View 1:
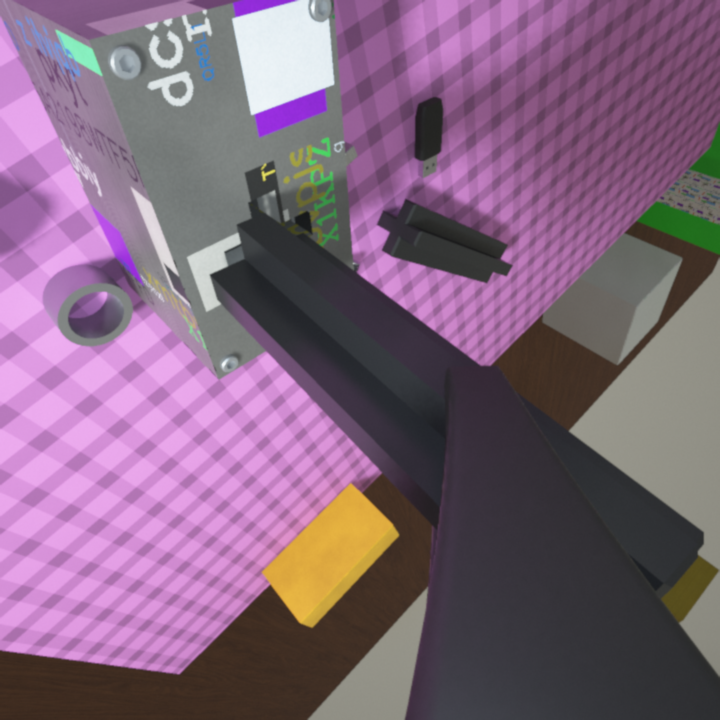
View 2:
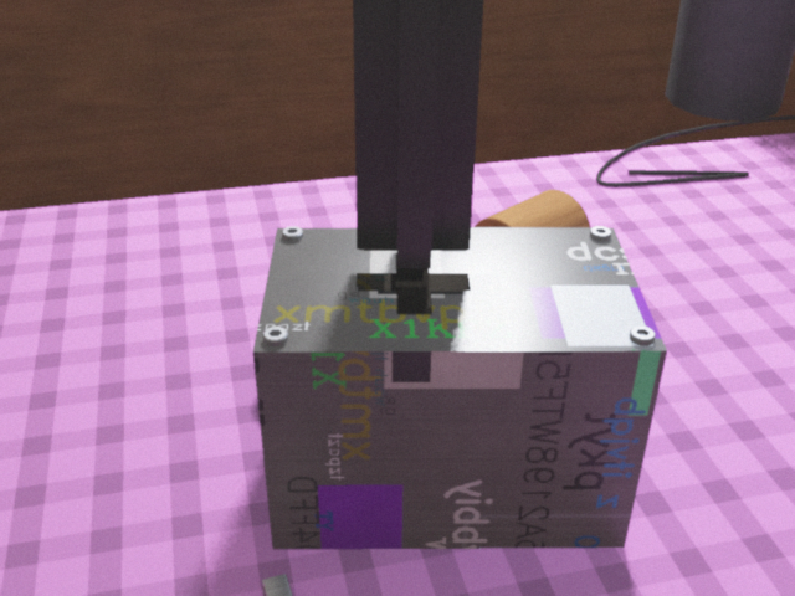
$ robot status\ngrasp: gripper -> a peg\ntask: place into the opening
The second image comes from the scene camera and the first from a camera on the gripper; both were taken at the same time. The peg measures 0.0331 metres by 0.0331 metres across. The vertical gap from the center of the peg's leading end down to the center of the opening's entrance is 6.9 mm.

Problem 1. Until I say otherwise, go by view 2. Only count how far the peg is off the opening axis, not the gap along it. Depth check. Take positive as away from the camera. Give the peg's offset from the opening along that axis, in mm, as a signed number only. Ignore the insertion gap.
+9.4

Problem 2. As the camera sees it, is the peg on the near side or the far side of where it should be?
the far side

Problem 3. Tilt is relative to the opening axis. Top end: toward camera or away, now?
away

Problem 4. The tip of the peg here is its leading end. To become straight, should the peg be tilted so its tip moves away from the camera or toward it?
It should be tilted so its tip moves away from the camera.

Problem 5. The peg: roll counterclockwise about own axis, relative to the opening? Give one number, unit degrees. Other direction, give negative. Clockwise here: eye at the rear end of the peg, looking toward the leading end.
-1

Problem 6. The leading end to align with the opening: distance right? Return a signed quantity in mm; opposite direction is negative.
+0.2
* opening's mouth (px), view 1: (271, 242)
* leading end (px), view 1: (259, 263)
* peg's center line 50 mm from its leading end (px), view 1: (357, 350)
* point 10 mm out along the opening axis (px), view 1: (289, 255)
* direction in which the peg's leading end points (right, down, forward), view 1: [-0.62, -0.55, 0.56]
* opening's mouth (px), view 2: (413, 282)
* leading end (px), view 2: (413, 245)
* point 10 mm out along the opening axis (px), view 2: (413, 252)
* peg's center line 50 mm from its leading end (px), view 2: (416, 80)
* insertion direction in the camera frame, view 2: [-0.01, 0.83, 0.55]
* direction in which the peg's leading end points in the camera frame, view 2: [-0.01, 0.86, 0.51]
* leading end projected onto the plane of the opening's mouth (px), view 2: (412, 265)
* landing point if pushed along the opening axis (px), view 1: (246, 254)

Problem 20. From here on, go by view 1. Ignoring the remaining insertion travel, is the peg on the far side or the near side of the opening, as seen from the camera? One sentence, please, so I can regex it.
It is on the near side.

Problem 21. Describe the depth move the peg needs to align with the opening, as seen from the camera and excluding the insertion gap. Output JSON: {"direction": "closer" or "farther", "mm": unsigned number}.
{"direction": "farther", "mm": 5.4}
